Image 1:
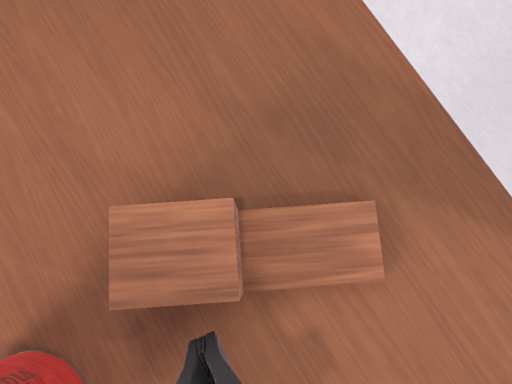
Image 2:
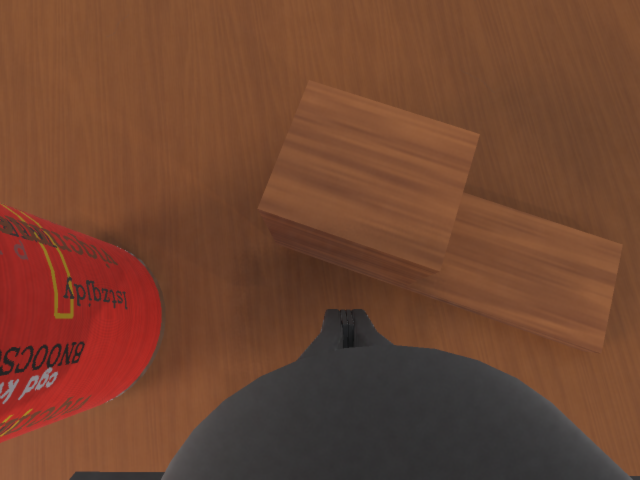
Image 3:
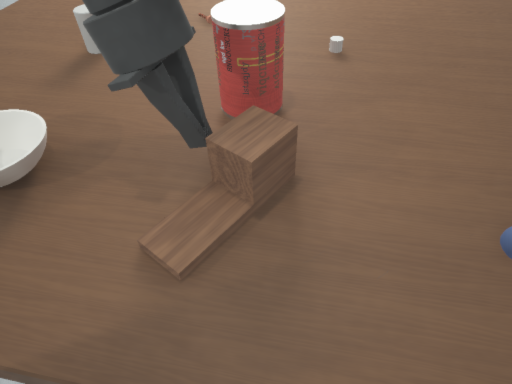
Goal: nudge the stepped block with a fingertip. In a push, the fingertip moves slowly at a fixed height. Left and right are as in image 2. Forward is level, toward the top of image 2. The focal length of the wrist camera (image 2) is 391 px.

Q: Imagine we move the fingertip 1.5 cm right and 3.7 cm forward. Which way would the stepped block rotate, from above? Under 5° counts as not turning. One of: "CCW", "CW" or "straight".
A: straight

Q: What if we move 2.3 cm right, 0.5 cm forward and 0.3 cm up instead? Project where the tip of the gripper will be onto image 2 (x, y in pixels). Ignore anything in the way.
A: [406, 324]
